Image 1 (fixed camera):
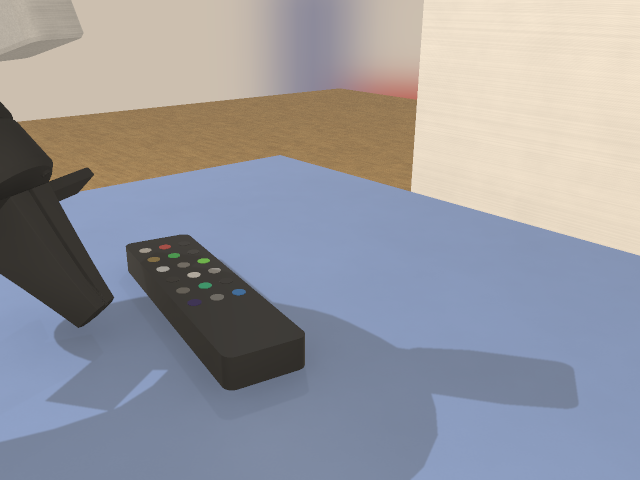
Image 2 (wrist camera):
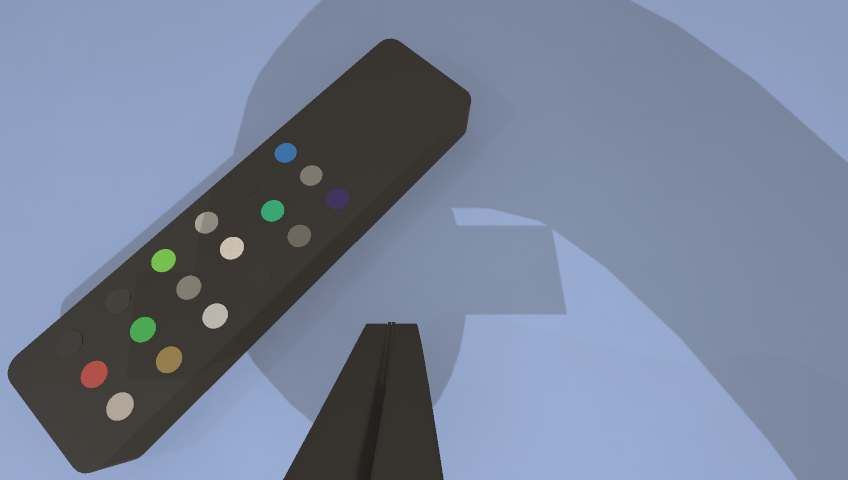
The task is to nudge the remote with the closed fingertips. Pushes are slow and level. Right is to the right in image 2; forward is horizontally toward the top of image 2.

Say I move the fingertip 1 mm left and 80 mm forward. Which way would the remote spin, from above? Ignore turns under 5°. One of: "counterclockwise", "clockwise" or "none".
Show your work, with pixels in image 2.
The push goes from (392, 346) to (396, 107).
In image 2, it goes mostly up.
The center of mass is at (272, 229). Projected to the push's height, it's at (268, 225).
The push's line passes right of the center of mass.
Pushing up, right of the center of mass, turns it counterclockwise.
Answer: counterclockwise

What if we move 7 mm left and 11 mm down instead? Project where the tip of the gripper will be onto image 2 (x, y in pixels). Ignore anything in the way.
(373, 348)

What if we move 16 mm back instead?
(391, 405)

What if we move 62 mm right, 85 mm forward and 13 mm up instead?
(589, 67)

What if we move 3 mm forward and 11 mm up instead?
(389, 331)
